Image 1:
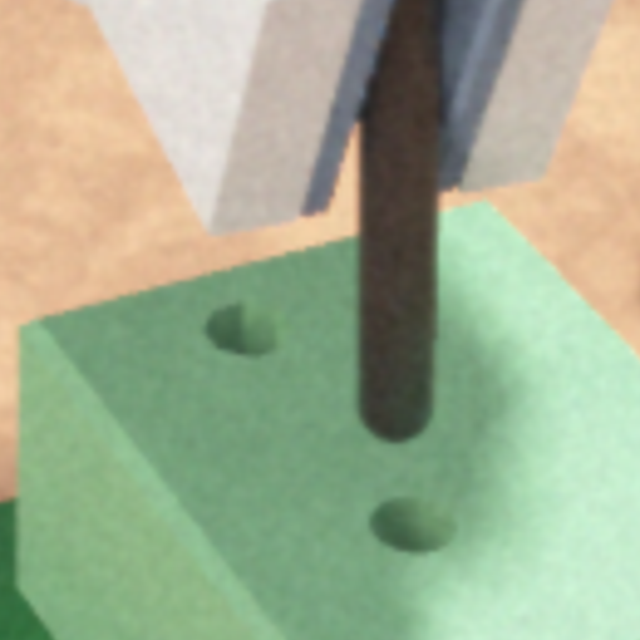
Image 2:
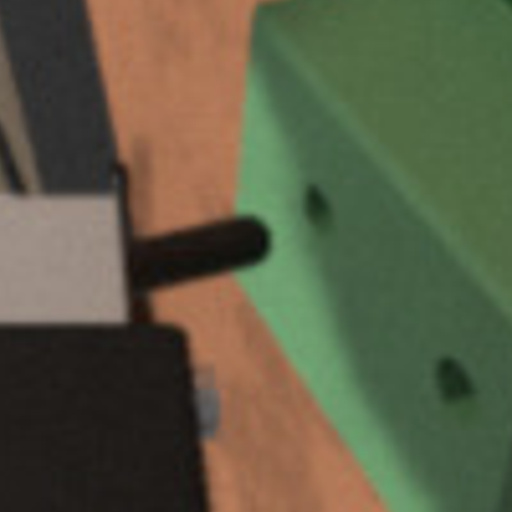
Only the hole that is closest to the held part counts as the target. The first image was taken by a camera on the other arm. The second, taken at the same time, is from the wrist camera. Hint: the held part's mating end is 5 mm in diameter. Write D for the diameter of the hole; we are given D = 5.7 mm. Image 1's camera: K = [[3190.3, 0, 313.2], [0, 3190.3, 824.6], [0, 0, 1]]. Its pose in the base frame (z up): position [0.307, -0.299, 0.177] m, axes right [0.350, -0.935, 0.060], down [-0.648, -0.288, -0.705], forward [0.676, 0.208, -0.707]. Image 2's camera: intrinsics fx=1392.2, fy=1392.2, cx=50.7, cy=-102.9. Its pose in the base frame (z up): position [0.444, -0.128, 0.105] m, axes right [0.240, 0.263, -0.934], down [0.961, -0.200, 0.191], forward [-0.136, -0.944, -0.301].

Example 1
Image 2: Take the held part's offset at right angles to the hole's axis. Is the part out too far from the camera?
No
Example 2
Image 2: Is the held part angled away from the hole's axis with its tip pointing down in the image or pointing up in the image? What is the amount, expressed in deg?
Down, 2.7 degrees
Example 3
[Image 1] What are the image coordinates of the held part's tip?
(395, 433)
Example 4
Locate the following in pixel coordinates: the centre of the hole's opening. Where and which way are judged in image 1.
(413, 524)
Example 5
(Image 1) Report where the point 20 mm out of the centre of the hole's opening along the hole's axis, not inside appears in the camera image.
(440, 269)
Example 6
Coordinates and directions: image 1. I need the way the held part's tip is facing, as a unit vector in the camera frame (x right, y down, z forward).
[0.01, 0.68, 0.73]
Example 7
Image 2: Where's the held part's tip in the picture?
(268, 235)
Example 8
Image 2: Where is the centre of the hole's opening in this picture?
(318, 213)
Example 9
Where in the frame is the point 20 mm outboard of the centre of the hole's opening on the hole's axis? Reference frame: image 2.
(132, 268)
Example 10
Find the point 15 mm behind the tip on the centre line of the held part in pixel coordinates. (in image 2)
(125, 270)
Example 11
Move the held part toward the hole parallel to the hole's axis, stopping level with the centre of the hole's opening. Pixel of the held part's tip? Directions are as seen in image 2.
(328, 217)
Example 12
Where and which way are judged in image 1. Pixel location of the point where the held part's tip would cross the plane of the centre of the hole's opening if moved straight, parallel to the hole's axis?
(387, 513)
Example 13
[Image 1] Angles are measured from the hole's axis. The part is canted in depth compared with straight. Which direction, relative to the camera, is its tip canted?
Away from the camera
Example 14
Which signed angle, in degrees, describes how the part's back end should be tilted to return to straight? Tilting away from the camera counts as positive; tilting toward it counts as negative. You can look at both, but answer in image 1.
+2.2°
